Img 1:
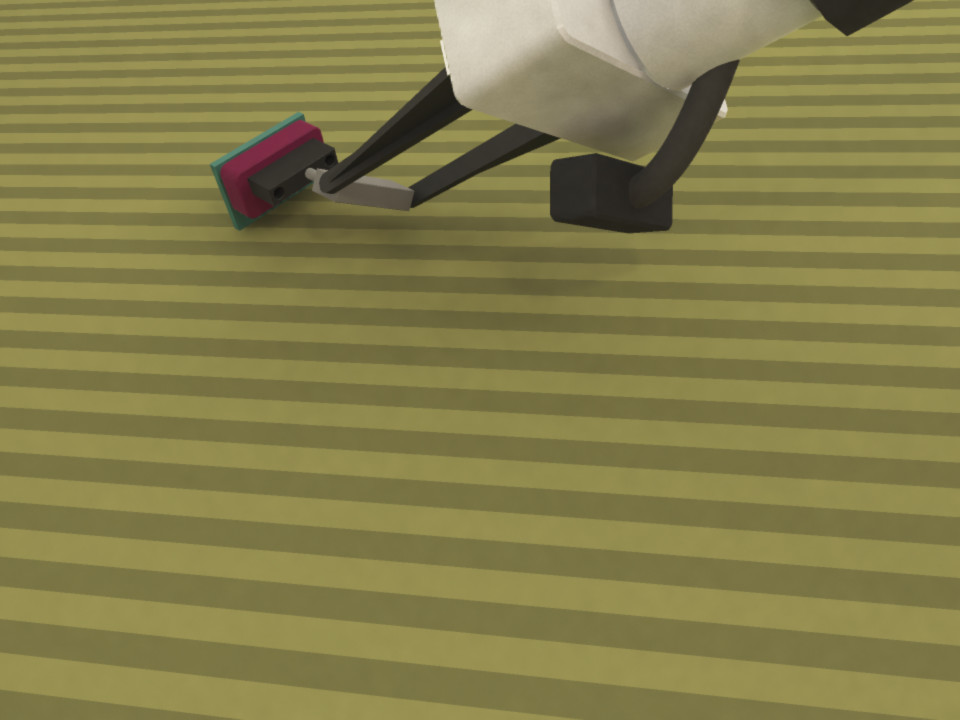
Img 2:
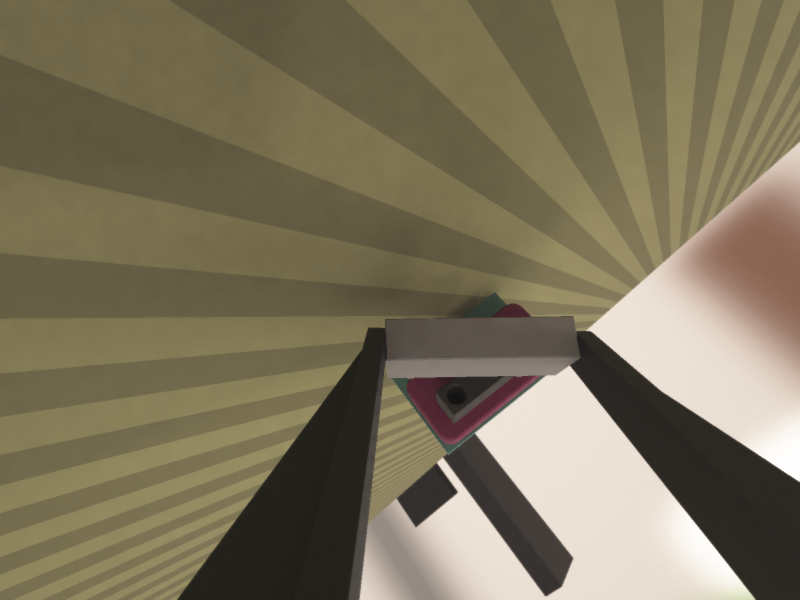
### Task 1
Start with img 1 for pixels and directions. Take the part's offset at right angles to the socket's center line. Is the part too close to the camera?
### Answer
No.
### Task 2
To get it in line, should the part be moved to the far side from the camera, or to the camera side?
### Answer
To the camera side, 11 mm.
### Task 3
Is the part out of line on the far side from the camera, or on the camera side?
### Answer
On the far side from the camera, 11 mm.
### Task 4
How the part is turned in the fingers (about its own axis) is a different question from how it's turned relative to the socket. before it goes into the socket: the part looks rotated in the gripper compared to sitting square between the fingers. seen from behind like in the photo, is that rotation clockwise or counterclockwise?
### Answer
counterclockwise
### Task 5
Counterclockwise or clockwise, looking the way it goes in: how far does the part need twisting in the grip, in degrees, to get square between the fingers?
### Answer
clockwise, 2 degrees
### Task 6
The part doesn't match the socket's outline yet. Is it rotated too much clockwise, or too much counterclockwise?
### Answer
It's rotated too much clockwise.
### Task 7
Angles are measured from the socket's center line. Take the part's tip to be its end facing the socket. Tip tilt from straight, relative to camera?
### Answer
6° away from the camera.
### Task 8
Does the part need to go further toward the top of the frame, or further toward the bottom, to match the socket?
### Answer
Further toward the bottom
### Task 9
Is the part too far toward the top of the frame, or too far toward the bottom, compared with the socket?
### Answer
Too far toward the top
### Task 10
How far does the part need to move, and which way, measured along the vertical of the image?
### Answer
7 mm toward the bottom
